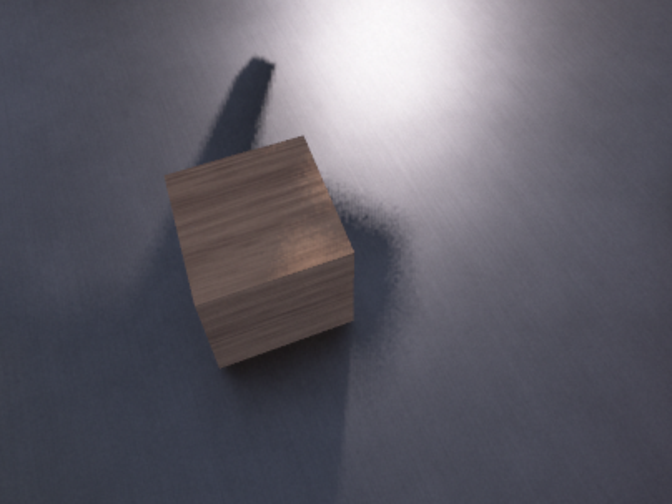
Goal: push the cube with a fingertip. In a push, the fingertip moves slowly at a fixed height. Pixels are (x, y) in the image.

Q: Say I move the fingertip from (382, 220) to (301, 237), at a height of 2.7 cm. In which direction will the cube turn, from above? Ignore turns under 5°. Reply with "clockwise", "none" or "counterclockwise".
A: none
